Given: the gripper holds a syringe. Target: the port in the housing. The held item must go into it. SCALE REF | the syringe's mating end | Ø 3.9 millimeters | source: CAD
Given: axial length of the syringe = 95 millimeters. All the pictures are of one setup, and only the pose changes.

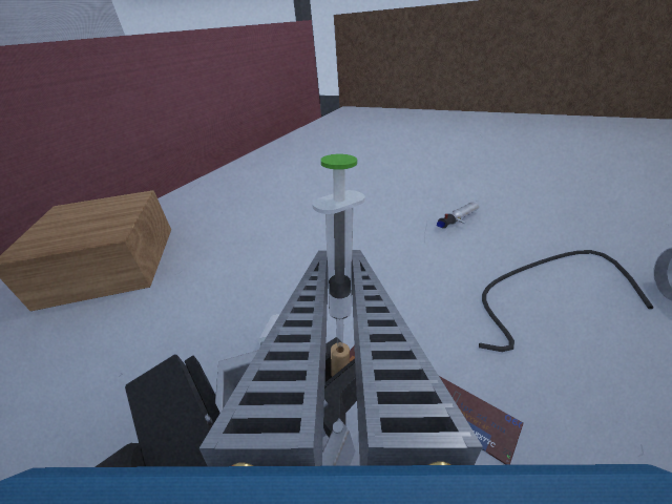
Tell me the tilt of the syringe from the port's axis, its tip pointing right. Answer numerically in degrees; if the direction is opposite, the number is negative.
0.0
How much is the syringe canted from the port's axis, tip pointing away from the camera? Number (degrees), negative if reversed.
0.0
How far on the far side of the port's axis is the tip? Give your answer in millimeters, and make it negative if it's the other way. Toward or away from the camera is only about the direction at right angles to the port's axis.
0
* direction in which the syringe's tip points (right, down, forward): [0.01, 0.84, 0.54]
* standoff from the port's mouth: 3 mm

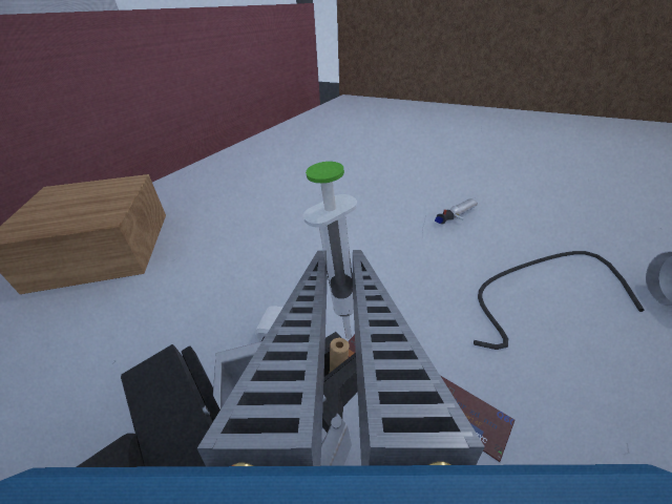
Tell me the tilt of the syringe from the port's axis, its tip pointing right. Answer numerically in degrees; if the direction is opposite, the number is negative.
7.5
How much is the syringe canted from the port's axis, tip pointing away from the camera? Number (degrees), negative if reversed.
6.3
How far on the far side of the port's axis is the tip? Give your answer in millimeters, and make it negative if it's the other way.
5
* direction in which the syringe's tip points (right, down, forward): [0.10, 0.76, 0.65]
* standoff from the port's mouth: 1 mm

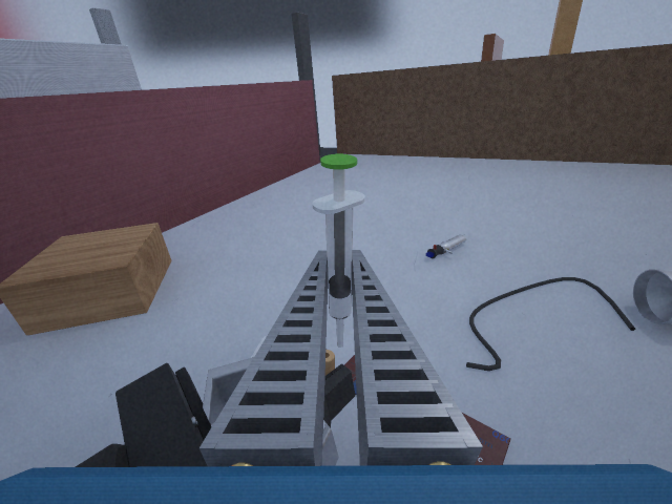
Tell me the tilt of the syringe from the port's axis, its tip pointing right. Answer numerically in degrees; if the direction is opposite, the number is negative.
0.4
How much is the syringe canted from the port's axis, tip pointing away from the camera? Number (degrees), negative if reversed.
8.1
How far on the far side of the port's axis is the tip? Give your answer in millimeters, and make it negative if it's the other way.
-5
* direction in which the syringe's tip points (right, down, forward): [0.01, 0.84, 0.54]
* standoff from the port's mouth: 11 mm

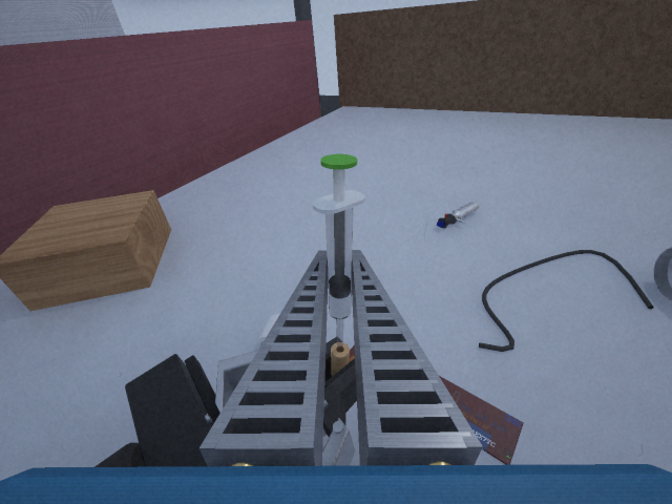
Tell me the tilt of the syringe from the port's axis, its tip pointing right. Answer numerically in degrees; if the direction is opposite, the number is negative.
0.0
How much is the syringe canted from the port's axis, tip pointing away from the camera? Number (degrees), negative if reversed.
0.0
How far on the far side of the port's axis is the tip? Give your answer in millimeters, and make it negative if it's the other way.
0
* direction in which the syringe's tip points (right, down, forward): [0.01, 0.84, 0.54]
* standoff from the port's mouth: 3 mm

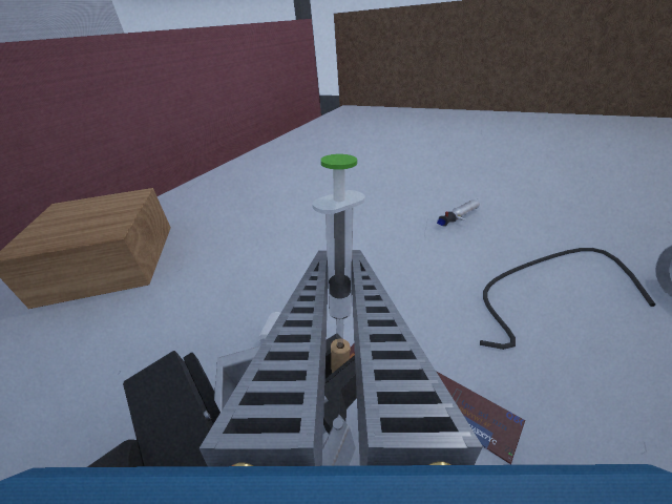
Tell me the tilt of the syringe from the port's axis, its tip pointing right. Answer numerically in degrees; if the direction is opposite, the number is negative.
0.0
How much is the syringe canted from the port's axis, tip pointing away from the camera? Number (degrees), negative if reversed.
0.0
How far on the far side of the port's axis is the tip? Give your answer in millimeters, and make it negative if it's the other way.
0
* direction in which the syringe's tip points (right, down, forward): [0.01, 0.84, 0.54]
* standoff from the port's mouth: 0 mm

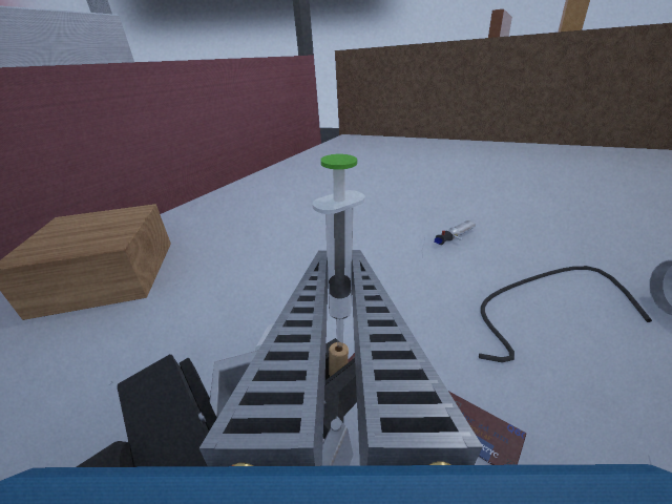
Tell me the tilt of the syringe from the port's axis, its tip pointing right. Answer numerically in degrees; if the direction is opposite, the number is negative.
0.8
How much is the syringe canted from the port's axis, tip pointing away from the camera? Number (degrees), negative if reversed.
5.1
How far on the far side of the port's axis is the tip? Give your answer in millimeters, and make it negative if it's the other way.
1
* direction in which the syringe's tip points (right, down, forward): [0.01, 0.84, 0.54]
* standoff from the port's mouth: 1 mm

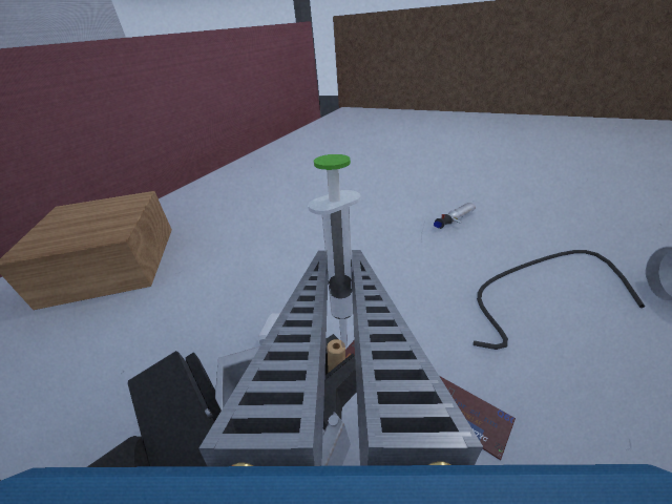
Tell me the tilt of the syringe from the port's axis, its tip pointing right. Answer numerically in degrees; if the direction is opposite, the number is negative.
2.8
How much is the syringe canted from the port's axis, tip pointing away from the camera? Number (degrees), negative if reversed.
0.0
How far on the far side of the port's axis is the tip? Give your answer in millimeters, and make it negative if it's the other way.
-4
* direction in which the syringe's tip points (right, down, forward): [0.06, 0.84, 0.54]
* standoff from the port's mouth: 6 mm

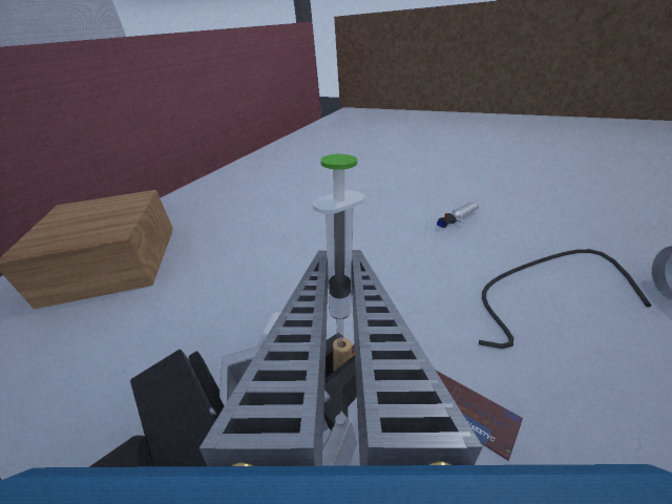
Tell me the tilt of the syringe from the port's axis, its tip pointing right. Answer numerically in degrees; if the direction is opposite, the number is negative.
0.1
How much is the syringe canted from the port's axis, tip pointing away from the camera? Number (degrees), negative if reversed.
0.2
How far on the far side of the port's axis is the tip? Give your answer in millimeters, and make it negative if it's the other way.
-3
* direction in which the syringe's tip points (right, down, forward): [0.01, 0.84, 0.54]
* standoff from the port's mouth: 3 mm
